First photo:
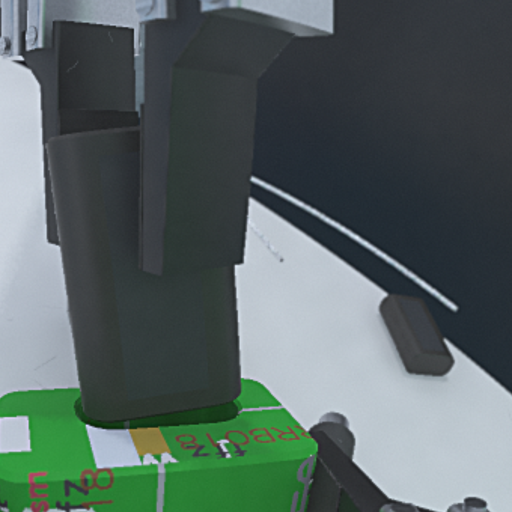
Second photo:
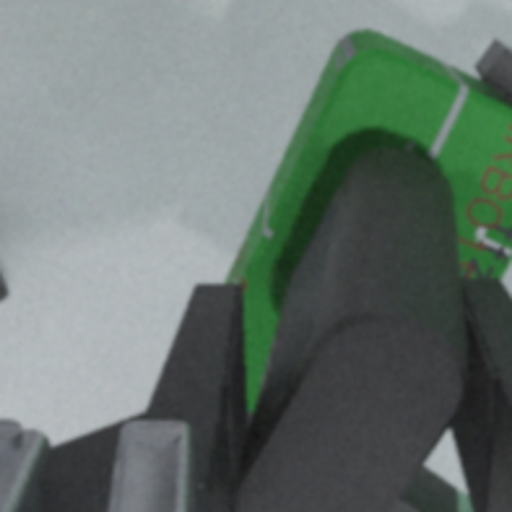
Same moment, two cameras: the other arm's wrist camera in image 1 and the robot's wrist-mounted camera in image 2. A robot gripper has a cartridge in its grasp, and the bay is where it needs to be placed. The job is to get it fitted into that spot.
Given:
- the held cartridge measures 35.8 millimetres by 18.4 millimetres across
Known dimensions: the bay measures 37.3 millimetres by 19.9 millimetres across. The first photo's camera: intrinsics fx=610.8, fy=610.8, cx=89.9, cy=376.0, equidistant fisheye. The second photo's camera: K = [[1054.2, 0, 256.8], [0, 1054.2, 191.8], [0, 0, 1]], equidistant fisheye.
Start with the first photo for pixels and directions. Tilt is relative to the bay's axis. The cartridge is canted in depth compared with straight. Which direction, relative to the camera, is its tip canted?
Toward the camera
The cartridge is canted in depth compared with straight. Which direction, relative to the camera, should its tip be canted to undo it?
Away from the camera
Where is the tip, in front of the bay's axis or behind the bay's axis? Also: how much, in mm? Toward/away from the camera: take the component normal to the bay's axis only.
in front, 2.1 mm
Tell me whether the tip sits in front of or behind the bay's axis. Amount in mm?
in front, 2.1 mm
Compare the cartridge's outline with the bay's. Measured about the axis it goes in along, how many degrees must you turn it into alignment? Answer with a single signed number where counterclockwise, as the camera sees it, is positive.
+2 degrees
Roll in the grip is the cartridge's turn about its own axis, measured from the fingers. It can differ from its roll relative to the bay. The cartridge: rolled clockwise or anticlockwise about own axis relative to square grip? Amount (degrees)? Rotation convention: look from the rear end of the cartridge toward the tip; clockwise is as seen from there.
clockwise, 27°
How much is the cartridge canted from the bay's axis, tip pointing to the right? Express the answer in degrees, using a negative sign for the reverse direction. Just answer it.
7
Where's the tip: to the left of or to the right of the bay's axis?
right
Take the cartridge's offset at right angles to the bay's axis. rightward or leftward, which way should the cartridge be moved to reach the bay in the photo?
leftward
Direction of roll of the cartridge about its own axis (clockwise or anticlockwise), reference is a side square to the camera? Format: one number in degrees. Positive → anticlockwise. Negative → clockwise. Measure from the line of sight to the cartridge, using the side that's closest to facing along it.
10
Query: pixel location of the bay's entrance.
[158, 405]
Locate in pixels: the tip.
[162, 400]
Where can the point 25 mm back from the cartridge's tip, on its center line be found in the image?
[151, 291]
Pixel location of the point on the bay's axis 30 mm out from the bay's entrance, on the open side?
[163, 277]
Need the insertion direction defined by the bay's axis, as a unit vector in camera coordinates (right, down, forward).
[0.01, 0.92, 0.38]
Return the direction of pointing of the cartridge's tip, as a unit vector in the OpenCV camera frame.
[0.13, 0.94, 0.33]
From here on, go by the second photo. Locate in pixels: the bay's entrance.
[355, 237]
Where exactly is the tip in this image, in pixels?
[368, 246]
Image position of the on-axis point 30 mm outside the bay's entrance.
[367, 305]
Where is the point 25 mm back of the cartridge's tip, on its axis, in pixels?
[361, 314]
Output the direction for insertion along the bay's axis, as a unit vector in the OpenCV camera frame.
[0.03, -0.28, 0.96]
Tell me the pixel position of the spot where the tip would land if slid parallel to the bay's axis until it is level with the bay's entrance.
[367, 241]
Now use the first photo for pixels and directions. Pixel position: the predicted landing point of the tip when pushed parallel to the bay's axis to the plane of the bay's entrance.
[161, 409]
